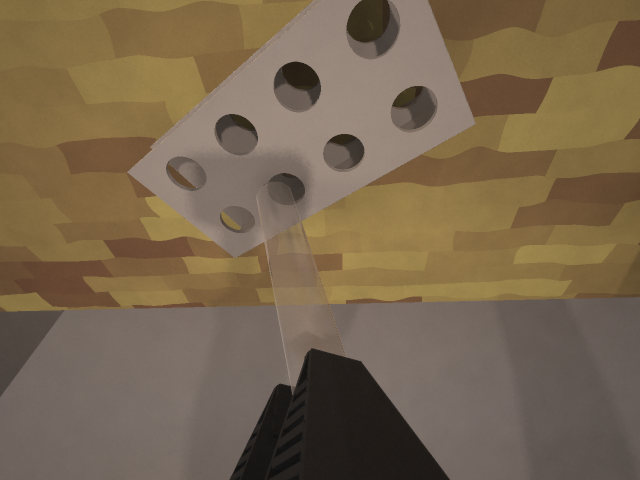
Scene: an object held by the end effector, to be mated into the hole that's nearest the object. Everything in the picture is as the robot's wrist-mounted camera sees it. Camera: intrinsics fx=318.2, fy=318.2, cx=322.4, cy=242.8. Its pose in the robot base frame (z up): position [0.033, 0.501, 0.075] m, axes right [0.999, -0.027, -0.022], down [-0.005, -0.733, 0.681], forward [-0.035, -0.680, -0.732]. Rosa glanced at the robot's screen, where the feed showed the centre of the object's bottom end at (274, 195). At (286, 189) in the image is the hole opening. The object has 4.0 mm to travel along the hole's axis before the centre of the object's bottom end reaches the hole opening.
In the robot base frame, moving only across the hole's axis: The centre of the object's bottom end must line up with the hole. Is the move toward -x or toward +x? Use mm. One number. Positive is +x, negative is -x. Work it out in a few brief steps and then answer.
Move to the right ≈ 5.3 mm, along [0.96, -0.29, 0.00]
Move away from the viewer ≈ -2.5 mm, along [-0.29, -0.96, 0.00]
x: 5.3 × 0.96 + -2.5 × -0.29 = 5.8 mm
So: 5.8

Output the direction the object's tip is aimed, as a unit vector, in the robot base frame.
[-0.27, 0.01, -0.96]

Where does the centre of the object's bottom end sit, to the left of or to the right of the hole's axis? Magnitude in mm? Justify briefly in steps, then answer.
Tip at (274, 195), hole at (286, 189)
Gap along the axis ≈ 4.0 mm
Pushed straight in, it lands at (275, 191)
Its miss has a component of 10.3 px to the left
Scale that way ≈ 1.96 px/mm
Offset = 10.3 / 1.96 = 5.3 mm
So: left, 5.3 mm

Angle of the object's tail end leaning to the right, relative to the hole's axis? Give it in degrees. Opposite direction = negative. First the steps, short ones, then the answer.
Tip at (274, 195)
50 mm back along its center line: (292, 265)
If it were straight, that would be at (257, 268)
The difference has a component of 33.6 px to the right
At about 2.54 px/mm, that's 33.6 / 2.54 = 13.2 mm
Its tail end leans asin(13.2 / 50) = 15° that way, so its tip points to the left
So: 15

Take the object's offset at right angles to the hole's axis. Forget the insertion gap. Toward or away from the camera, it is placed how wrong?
Too far away from the camera

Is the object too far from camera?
Yes

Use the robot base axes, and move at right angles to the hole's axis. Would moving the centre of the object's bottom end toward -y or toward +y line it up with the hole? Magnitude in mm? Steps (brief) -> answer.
Move to the right ≈ 5.3 mm, along [0.96, -0.29, 0.00]
Move away from the viewer ≈ -2.5 mm, along [-0.29, -0.96, 0.00]
y: 5.3 × -0.29 + -2.5 × -0.96 = 0.9 mm
So: +y, 0.9 mm

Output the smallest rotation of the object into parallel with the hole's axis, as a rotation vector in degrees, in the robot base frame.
[-1, -16, 0]
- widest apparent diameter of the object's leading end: 32 px
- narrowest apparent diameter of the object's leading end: 27 px
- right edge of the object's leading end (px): (289, 197)
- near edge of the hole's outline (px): (289, 173)
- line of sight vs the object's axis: 35°
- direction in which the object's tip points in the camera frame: [-0.25, -0.66, 0.71]
